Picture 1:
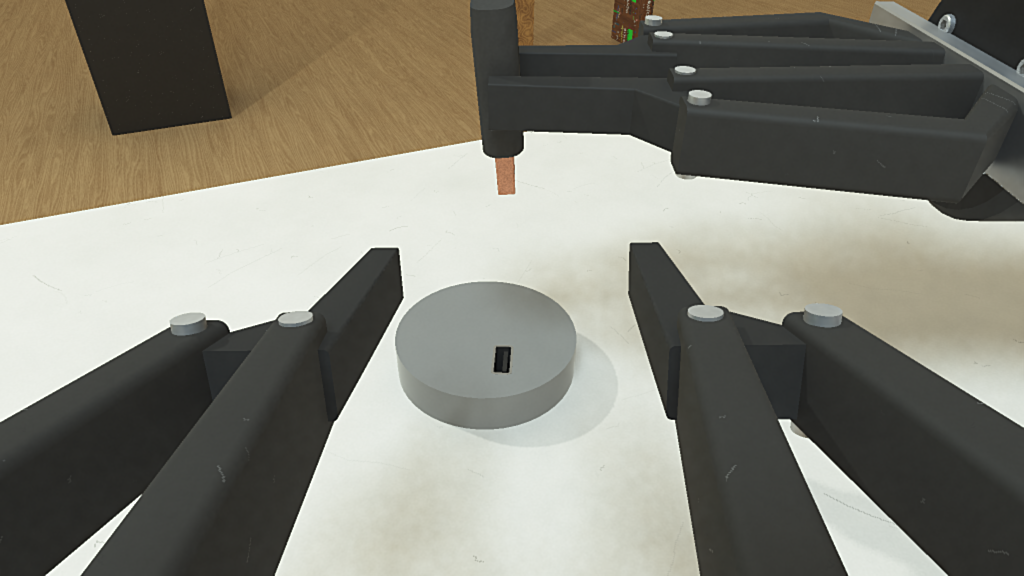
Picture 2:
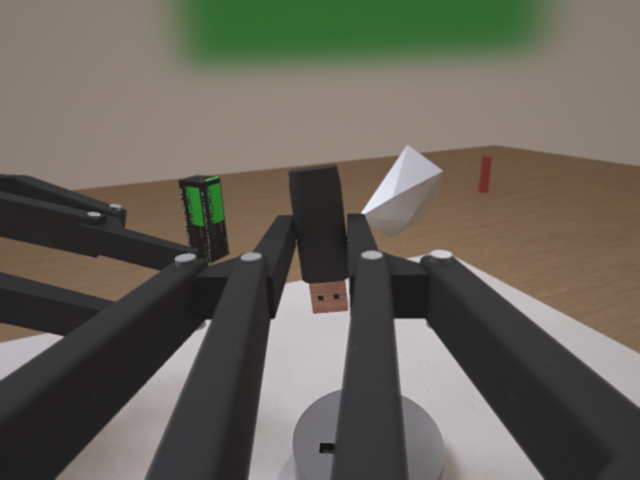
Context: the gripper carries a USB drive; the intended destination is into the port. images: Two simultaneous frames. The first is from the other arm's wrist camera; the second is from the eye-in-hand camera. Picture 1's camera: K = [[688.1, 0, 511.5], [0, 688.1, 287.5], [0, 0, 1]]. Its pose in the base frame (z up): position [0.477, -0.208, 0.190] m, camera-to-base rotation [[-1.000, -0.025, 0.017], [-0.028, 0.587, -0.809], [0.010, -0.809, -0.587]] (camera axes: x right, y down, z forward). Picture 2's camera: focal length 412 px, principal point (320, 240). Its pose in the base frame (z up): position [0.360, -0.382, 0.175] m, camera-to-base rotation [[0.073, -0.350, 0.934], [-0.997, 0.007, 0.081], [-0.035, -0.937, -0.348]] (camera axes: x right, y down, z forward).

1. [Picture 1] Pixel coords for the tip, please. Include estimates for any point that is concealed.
(506, 182)
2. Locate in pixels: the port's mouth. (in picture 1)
(502, 359)
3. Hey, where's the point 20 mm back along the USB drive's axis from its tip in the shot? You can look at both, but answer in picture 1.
(501, 114)
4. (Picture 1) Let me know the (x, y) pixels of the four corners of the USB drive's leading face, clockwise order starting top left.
(498, 171), (515, 170), (515, 194), (498, 195)
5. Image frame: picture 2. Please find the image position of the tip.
(330, 309)
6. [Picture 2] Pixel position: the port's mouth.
(335, 448)
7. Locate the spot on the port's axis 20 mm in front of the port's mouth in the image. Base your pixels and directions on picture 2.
(334, 408)
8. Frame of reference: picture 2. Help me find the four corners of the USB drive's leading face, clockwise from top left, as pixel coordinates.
(313, 308), (348, 305), (348, 311), (312, 314)
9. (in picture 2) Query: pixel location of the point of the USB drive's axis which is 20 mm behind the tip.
(323, 254)
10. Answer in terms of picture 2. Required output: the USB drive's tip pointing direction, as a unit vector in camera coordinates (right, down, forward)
[0.12, 0.95, 0.27]
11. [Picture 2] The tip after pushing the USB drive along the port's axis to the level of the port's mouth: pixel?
(335, 450)
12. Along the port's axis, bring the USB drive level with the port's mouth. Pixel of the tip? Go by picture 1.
(505, 359)
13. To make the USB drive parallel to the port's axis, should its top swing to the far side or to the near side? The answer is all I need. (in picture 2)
Near side
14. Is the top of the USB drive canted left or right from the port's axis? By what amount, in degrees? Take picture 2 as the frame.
5° left
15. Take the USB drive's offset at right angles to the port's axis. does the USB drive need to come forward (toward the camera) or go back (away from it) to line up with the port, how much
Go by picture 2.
back, 1.0 mm
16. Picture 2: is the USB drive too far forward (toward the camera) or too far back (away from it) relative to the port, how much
too far forward, 1.0 mm
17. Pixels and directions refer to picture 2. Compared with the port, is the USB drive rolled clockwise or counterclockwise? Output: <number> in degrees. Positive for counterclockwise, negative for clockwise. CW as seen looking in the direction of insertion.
3
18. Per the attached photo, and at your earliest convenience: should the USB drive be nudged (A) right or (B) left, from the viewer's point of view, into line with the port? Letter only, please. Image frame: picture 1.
B
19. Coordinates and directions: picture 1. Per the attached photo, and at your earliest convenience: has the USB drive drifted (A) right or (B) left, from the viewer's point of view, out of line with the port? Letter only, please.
A
